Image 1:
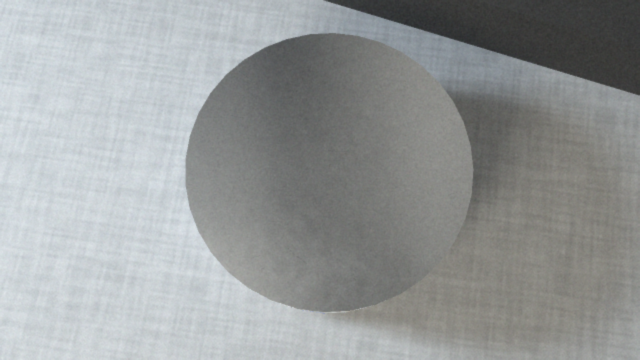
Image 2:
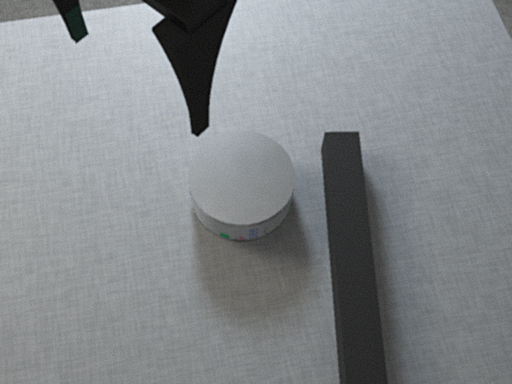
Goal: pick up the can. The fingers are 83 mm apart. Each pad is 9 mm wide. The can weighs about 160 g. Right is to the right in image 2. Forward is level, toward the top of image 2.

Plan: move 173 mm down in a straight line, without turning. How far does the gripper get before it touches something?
All the way
